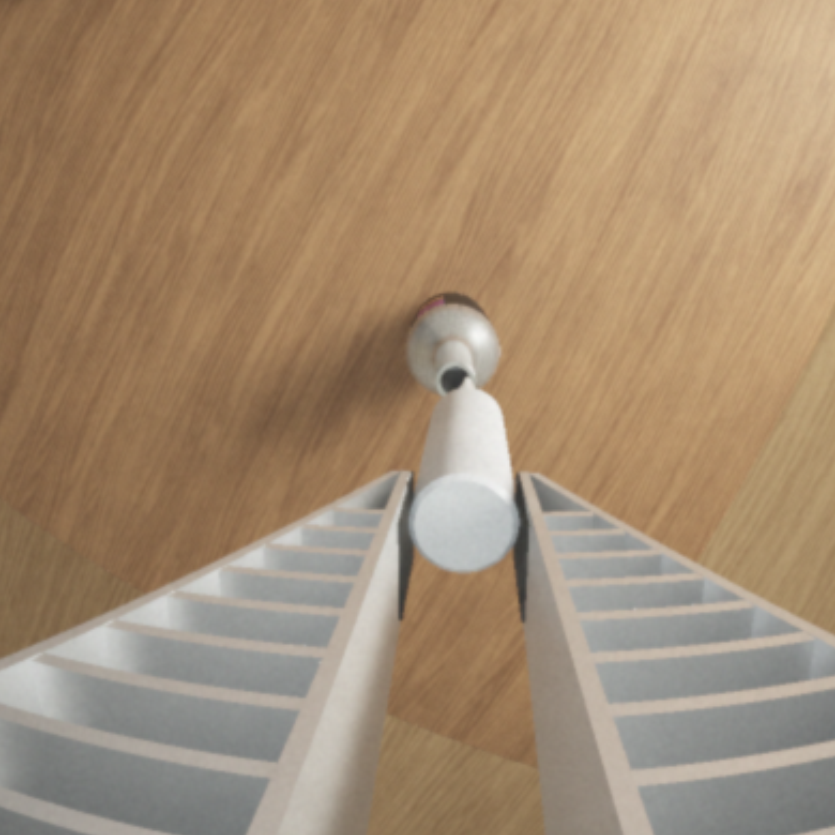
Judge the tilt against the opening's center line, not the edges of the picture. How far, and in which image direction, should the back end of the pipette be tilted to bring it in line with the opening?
2° to the right
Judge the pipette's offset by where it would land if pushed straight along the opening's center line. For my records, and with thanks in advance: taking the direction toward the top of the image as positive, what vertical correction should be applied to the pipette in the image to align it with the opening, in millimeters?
-7.9 mm
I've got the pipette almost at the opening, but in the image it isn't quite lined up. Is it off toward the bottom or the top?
top
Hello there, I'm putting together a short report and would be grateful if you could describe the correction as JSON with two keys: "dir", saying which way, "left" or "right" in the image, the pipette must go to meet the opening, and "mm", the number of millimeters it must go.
{"dir": "left", "mm": 3.3}
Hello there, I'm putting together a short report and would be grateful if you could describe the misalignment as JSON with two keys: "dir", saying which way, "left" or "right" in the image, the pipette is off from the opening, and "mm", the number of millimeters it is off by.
{"dir": "right", "mm": 3.3}
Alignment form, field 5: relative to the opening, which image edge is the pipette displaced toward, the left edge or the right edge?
Right edge
